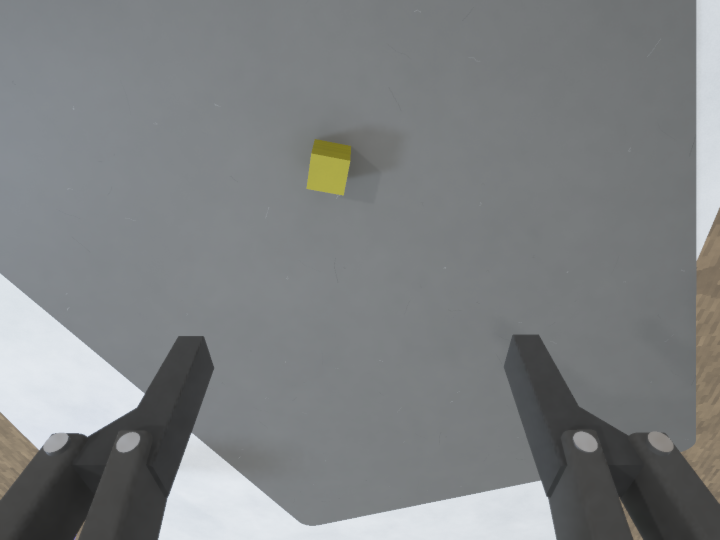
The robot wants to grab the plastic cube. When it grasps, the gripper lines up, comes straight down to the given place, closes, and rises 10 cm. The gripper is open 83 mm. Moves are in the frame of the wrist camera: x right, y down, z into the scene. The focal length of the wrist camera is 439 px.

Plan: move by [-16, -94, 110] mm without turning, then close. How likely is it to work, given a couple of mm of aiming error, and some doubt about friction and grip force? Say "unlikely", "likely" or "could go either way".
unlikely

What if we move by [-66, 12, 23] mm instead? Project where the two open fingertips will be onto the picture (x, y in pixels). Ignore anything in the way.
[34, 374] and [283, 374]

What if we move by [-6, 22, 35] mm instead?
[226, 396] and [458, 396]

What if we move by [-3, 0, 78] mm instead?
[262, 320] and [443, 319]

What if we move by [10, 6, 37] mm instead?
[270, 350] and [500, 349]

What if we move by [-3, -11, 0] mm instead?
[198, 312] and [496, 310]

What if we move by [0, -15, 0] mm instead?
[209, 299] and [507, 297]

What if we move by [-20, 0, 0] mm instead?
[138, 352] and [436, 351]

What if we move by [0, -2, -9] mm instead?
[197, 352] and [519, 351]
